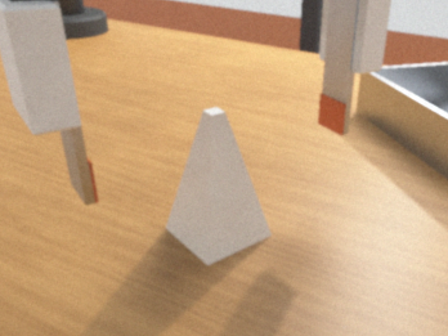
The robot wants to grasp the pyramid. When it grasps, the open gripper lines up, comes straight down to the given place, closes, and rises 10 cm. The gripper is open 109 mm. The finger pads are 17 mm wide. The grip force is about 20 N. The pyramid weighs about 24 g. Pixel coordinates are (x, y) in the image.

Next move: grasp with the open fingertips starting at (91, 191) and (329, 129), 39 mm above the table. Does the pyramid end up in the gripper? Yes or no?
Yes
